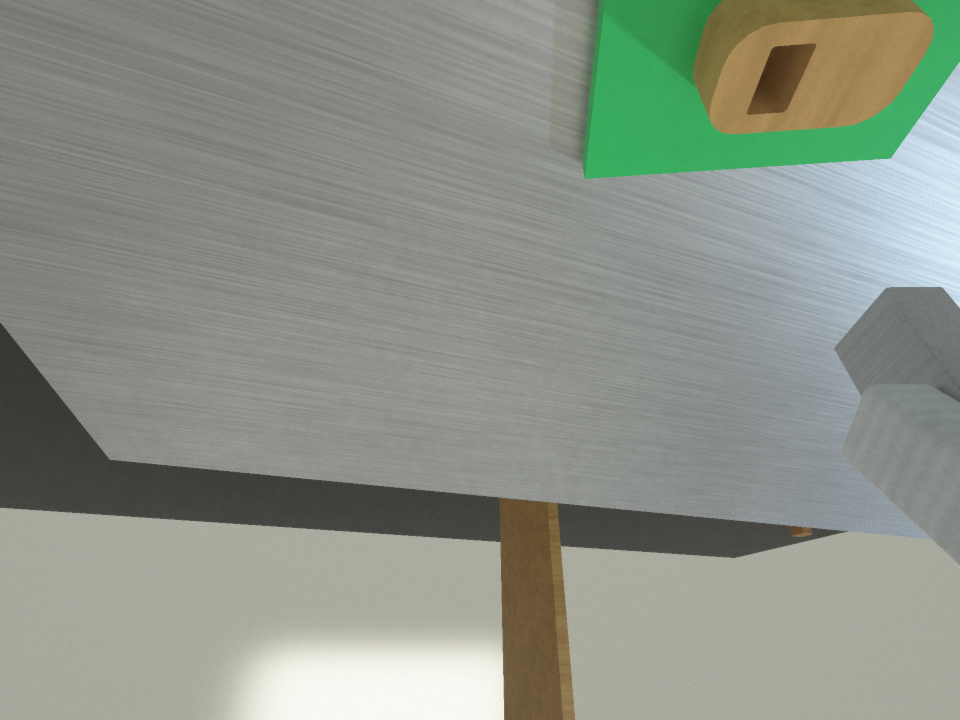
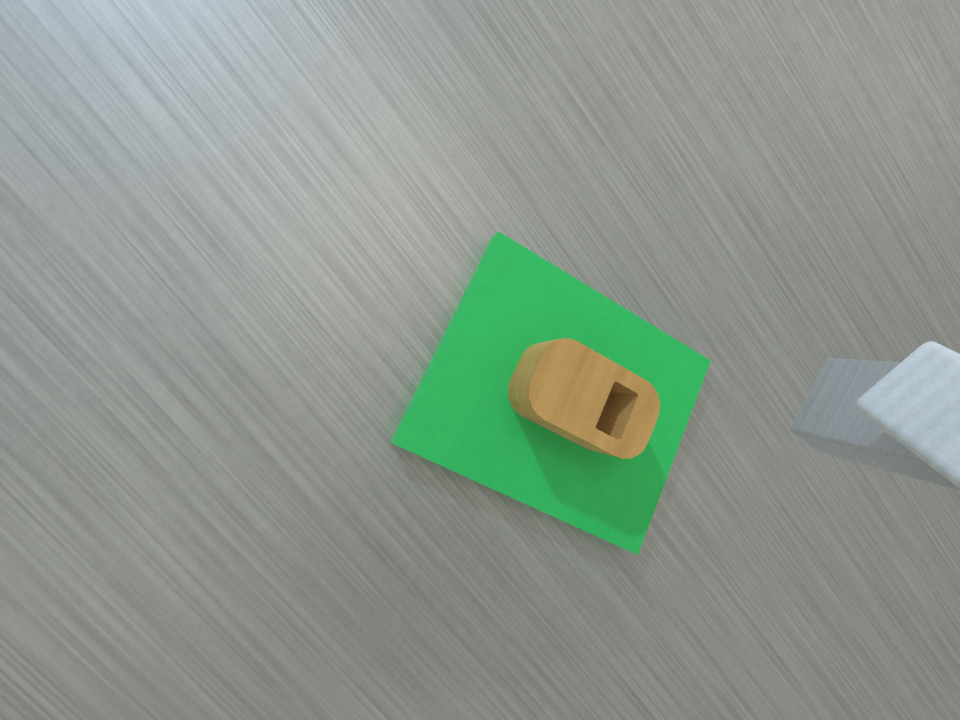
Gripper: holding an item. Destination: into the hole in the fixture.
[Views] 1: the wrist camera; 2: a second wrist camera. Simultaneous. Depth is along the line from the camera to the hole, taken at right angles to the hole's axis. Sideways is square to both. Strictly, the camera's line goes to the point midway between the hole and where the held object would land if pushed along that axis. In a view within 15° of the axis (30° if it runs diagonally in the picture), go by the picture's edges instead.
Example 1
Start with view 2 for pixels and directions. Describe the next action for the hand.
Swing the item's rear end 6 deg toward the top of the picture and 3 deg further from the camera, pivoting on its tip. Roll it 4 deg anticlockwise, as seen from its rear end. Shift the item 5.1 mm toward the bottom of the picture and 2.9 mm nearer to the camera. Then guide it straight in.
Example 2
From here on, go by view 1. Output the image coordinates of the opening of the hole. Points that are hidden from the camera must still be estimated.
(779, 81)
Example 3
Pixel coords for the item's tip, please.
(883, 319)
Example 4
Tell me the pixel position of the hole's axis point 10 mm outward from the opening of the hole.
(792, 104)
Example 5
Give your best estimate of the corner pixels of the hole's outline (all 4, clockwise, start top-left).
(772, 46), (817, 43), (785, 112), (745, 115)
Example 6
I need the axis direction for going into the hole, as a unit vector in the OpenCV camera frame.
[-0.01, -0.85, 0.53]
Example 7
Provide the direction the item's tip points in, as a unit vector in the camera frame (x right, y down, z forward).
[0.00, -0.78, 0.63]
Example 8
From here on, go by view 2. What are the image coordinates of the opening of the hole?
(617, 410)
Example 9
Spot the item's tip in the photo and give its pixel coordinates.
(823, 405)
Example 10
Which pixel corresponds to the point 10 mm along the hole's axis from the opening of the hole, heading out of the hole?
(635, 412)
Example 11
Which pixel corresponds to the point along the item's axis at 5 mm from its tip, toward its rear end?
(847, 409)
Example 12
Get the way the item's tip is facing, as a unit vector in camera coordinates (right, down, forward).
[-0.25, -0.05, 0.97]
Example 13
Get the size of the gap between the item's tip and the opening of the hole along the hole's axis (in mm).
70.1 mm
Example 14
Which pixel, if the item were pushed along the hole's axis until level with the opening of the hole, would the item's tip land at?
(625, 396)
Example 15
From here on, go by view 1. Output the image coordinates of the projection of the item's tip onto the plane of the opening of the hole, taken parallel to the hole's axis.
(766, 103)
